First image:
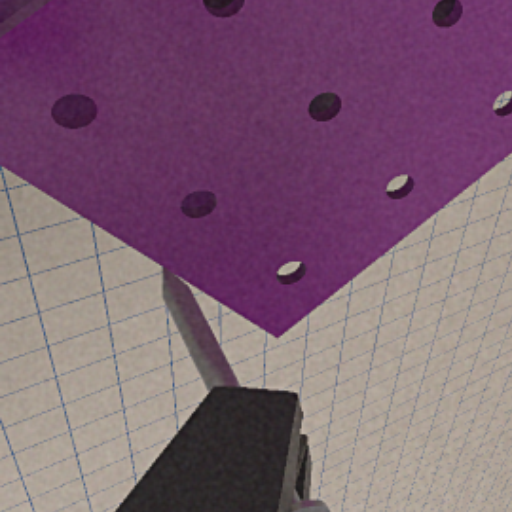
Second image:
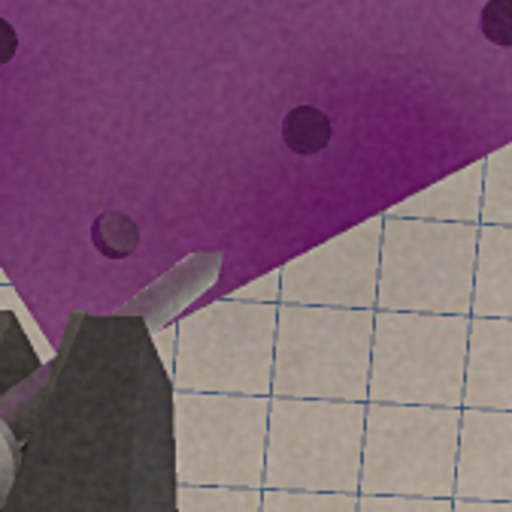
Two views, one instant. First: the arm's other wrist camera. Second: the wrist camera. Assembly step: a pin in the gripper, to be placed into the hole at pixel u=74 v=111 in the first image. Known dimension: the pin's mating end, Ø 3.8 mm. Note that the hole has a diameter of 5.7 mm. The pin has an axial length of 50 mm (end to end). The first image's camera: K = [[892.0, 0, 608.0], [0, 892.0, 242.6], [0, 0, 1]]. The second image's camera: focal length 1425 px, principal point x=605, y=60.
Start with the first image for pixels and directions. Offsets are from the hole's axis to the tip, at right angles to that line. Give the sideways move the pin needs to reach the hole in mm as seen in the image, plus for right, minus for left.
-2.1 mm
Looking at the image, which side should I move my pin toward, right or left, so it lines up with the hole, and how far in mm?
Left, 2.1 mm
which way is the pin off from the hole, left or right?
right
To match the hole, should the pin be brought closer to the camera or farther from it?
Closer
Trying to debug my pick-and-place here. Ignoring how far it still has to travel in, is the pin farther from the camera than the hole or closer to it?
Farther
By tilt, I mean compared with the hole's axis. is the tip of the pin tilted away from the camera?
yes
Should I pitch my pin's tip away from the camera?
No.
